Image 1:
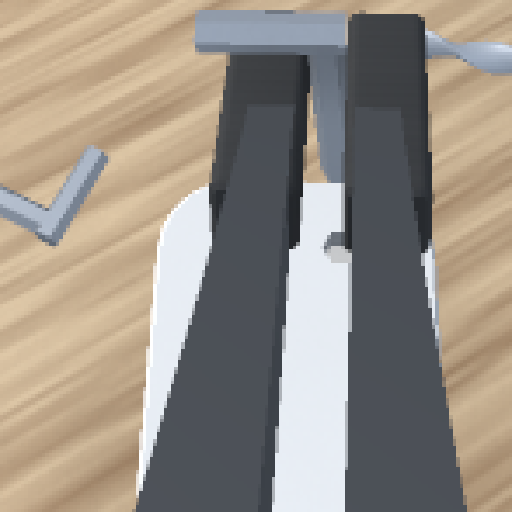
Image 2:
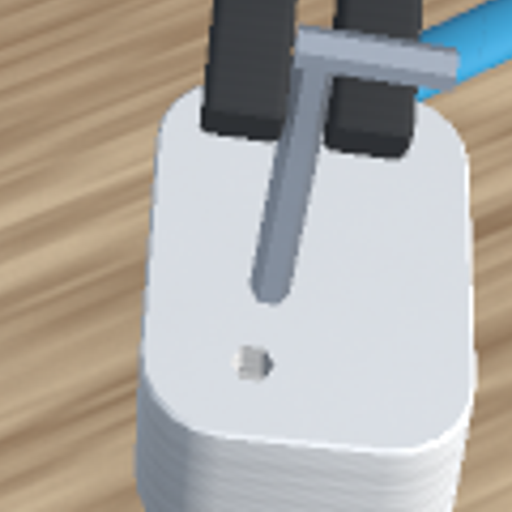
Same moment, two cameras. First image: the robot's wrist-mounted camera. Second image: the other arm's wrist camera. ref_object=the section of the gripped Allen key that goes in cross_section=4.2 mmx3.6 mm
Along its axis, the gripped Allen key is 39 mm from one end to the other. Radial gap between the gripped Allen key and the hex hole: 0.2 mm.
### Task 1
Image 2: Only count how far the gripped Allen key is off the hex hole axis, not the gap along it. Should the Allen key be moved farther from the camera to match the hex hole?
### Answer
Yes

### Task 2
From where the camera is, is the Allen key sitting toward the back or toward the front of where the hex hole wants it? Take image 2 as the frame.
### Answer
front

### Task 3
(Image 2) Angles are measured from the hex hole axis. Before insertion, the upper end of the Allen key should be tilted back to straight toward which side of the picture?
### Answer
Left

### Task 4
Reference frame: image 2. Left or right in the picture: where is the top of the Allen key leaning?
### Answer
Right

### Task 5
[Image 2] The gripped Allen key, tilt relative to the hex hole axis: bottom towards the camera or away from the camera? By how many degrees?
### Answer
3.7 degrees towards

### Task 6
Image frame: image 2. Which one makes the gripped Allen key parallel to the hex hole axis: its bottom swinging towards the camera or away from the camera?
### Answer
Away

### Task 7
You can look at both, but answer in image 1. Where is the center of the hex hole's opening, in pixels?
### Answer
(341, 247)

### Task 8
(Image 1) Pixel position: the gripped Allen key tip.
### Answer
(338, 169)

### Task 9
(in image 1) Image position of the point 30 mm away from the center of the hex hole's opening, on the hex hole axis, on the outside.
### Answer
(350, 145)

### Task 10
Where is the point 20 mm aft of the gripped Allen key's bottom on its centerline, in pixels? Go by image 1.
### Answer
(331, 101)

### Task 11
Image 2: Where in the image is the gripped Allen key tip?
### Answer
(269, 290)

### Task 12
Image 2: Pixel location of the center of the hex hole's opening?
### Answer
(252, 363)

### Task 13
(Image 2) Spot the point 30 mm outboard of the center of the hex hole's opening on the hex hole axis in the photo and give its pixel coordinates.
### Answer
(267, 195)

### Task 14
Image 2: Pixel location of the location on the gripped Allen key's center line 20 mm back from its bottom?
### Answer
(294, 163)

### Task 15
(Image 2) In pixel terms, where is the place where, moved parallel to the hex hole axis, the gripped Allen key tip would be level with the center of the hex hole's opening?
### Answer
(260, 386)

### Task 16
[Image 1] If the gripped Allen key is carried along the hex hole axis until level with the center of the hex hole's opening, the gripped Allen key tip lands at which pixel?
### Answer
(333, 226)
